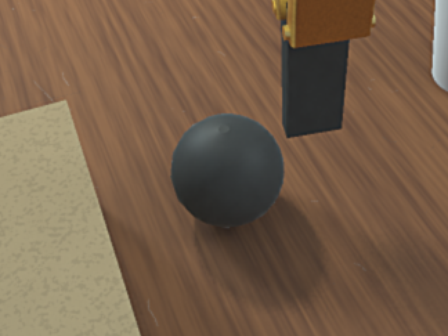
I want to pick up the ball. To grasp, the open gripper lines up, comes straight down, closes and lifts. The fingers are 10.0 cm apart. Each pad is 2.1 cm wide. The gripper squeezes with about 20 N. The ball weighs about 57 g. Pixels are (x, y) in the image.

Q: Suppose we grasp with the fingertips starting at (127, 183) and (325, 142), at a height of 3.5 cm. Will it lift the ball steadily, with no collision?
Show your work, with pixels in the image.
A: Way in: clear.
The fingers overlap it by 2.1 cm from their tips.
Width at the pads: 5.4 cm
Once gripped, the pads press on it about 10° from head-on.
Weight: about 57 g
Center of mass: (227, 170), 0.2 cm horizontally from the middle of where it's gripped
The pads can hold that.
Answer: Yes.
